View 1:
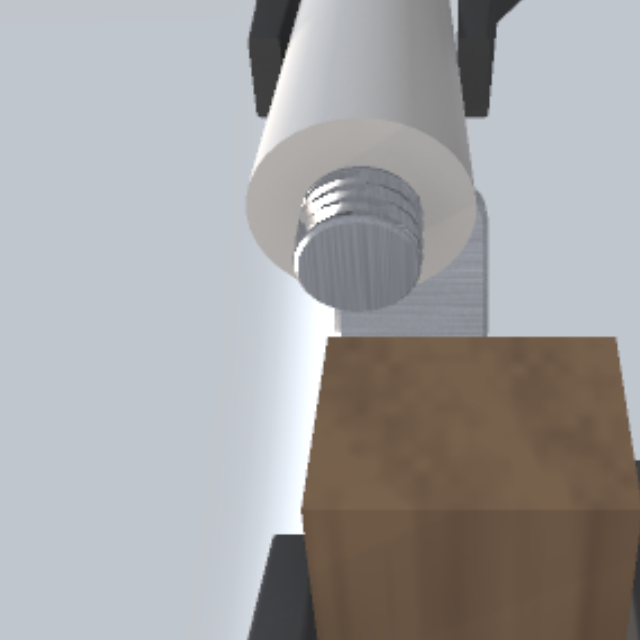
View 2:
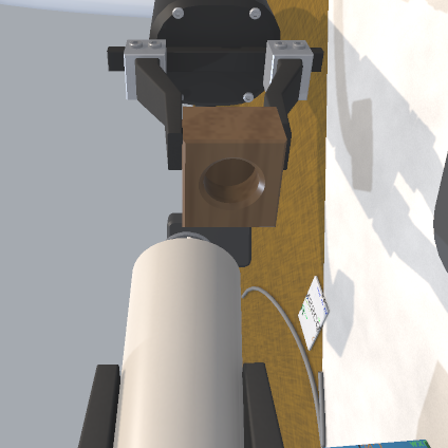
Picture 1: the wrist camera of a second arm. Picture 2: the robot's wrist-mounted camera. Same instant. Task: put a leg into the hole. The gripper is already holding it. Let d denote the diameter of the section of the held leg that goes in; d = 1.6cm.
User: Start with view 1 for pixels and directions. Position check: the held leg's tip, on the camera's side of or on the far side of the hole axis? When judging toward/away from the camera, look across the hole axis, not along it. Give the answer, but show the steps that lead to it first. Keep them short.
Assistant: Tip at (357, 268), hole at (470, 443)
Gap along the axis ≈ 14.7 mm
Pushed straight in, it lands at (345, 366)
Its miss has a component of 71.3 px towards the camera
Scale that way ≈ 6.08 px/mm
Offset = 71.3 / 6.08 = 11.7 mm
Final answer: camera's side
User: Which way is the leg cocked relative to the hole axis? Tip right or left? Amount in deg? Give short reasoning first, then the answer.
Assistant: Tip at (357, 268)
50 mm back along its center line: (373, 45)
If it were straight, that would be at (386, 46)
The difference has a component of 13.0 px left
At about 6.2 px/mm, that's 13.0 / 6.2 = 2.1 mm
Its back end leans asin(2.1 / 50) = 2° that way, so its tip points right
Final answer: right, 2°
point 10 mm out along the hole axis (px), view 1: (470, 373)
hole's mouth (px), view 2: (231, 184)
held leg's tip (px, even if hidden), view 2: (187, 250)
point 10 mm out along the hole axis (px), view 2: (234, 206)
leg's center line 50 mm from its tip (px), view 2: (179, 428)
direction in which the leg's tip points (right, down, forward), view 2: [0.02, -0.52, 0.86]
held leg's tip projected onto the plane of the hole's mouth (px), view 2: (187, 216)
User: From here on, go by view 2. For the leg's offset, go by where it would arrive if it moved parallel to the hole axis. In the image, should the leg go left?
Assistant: No
